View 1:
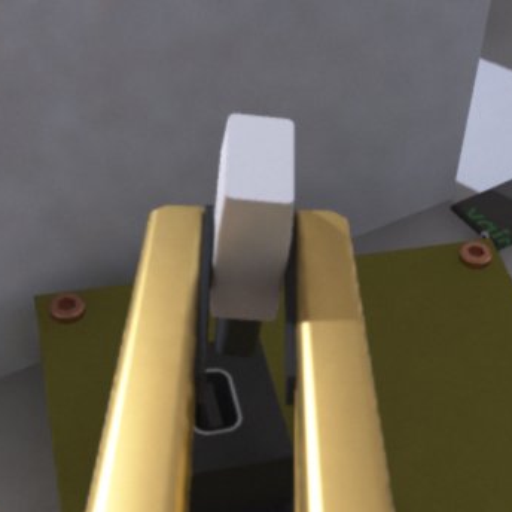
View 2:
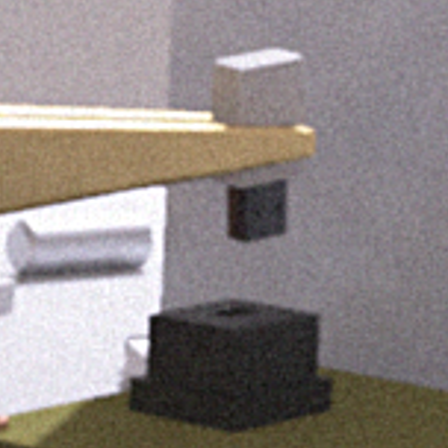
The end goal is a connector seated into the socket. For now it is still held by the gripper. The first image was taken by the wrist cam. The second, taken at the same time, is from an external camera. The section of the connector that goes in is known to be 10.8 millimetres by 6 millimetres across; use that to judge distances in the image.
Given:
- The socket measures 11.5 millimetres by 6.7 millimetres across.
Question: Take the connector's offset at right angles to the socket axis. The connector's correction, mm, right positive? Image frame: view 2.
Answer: -3 mm
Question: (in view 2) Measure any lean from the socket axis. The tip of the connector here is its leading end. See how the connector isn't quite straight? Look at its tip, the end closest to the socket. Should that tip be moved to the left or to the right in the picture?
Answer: Left
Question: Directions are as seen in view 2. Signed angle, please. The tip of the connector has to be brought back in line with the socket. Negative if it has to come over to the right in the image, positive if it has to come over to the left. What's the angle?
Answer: 2.1°
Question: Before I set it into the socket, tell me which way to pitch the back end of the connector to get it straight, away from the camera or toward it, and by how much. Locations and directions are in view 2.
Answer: Away from the camera by 7.6°
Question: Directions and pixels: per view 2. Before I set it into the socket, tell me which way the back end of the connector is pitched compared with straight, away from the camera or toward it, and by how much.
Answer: Toward the camera by 7.6°
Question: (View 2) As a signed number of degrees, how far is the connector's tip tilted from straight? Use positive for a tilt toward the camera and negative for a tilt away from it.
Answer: -7.6°
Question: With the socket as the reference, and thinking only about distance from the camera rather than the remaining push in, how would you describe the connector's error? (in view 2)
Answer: Closer to the camera than the target
